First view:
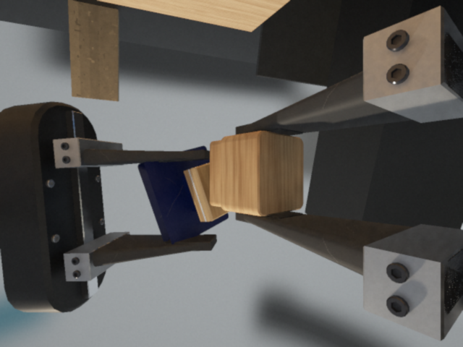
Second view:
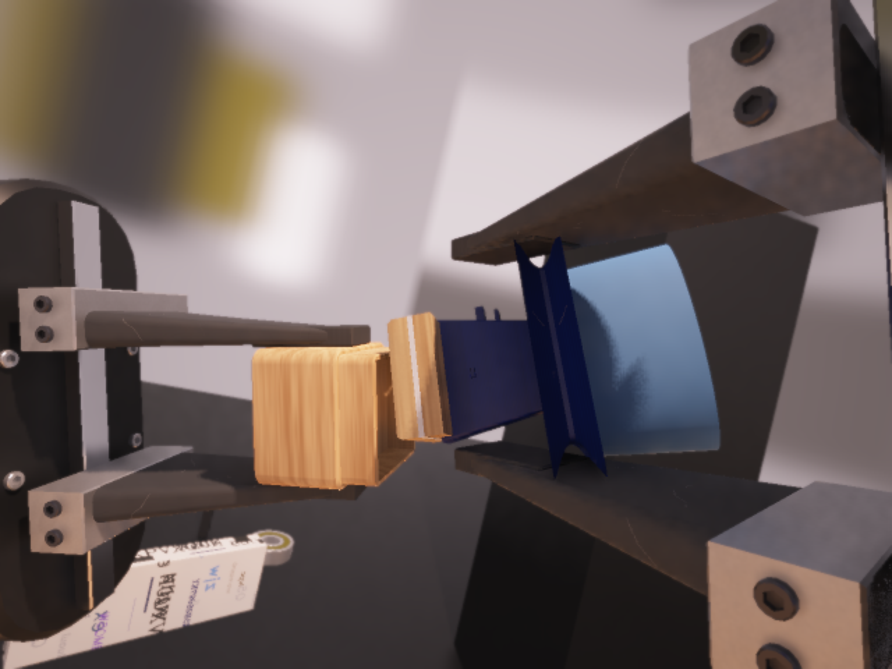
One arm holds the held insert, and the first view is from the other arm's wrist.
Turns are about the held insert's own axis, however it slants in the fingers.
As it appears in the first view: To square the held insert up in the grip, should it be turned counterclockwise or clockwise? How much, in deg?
clockwise, 12°
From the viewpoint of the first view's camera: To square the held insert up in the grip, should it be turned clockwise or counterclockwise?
clockwise
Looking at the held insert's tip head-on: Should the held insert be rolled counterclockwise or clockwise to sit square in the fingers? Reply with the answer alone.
clockwise
